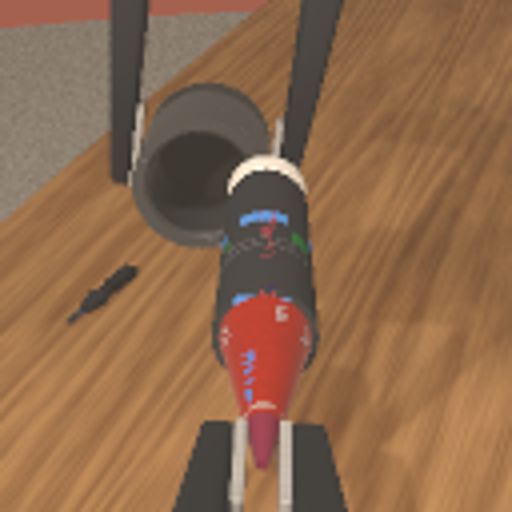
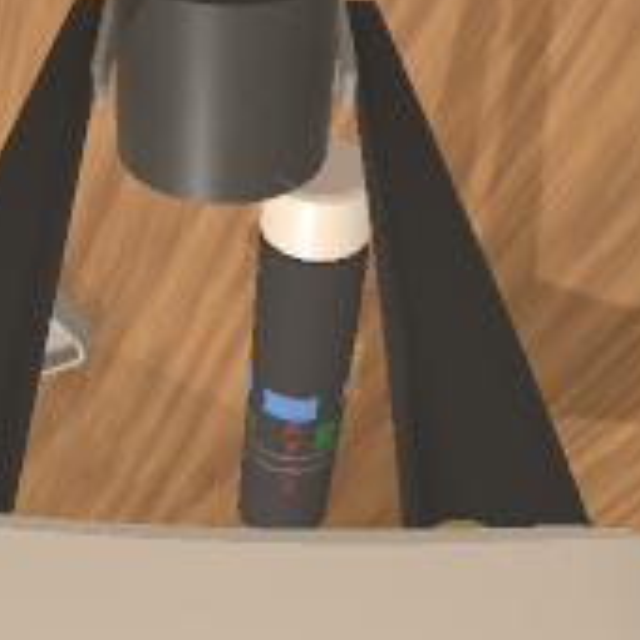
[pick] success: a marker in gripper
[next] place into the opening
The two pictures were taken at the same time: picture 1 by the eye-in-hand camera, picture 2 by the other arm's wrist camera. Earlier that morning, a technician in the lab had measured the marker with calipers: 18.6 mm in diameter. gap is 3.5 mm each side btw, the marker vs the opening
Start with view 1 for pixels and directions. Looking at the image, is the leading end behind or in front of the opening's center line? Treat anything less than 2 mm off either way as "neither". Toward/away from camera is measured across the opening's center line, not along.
neither
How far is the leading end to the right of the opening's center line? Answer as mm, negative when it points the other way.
16.1
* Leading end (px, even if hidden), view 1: [267, 191]
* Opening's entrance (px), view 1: [200, 185]
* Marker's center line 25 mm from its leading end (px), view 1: [266, 223]
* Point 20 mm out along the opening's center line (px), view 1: [195, 209]
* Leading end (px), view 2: [322, 164]
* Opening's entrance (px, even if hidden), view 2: [222, 141]
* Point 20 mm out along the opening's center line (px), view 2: [218, 239]
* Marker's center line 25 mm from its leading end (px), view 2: [309, 283]
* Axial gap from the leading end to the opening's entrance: 2.7 mm
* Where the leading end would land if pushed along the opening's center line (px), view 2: [323, 150]
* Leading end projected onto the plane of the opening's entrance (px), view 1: [267, 188]
